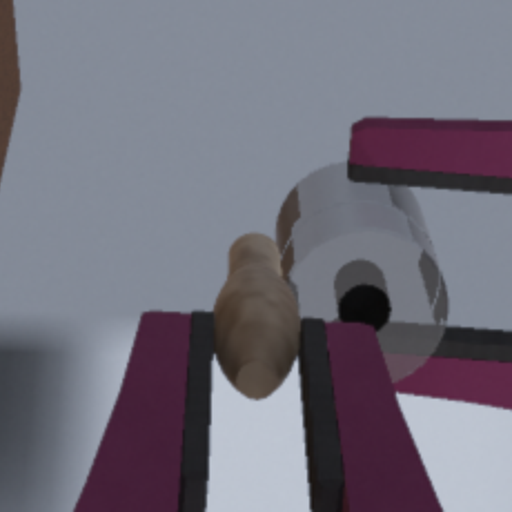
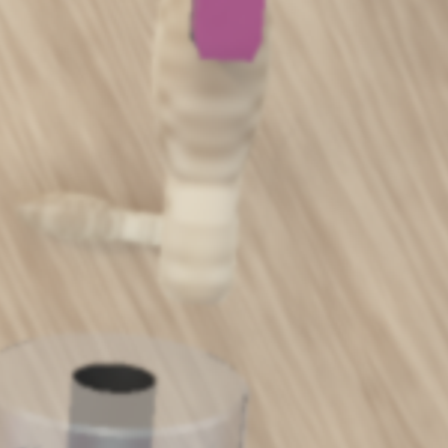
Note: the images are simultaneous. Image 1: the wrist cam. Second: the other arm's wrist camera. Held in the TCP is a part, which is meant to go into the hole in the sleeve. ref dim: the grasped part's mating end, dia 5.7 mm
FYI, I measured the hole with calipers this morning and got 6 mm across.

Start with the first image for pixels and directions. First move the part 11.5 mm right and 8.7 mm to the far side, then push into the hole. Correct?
Yes. It's already straight, so go ahead.
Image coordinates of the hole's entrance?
(364, 309)
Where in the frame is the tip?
(253, 254)
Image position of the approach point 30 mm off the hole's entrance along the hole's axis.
(389, 443)
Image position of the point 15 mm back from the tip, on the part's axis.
(255, 311)
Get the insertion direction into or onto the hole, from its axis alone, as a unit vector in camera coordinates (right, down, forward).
[-0.05, -0.14, 0.99]
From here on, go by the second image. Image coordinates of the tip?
(195, 294)
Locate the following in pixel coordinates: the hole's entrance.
(114, 377)
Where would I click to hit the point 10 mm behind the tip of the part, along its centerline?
(204, 167)
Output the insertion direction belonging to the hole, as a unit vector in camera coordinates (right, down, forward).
[-0.07, 0.98, 0.20]
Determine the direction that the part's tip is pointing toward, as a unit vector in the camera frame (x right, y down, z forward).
[-0.06, 0.98, 0.20]
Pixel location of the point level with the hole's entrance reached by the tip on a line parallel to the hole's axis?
(193, 319)
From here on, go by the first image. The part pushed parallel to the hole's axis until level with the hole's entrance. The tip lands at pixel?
(253, 247)
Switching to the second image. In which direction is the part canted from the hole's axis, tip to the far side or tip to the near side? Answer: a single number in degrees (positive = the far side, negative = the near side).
0
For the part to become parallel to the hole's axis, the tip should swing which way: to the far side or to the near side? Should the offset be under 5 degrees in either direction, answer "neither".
neither
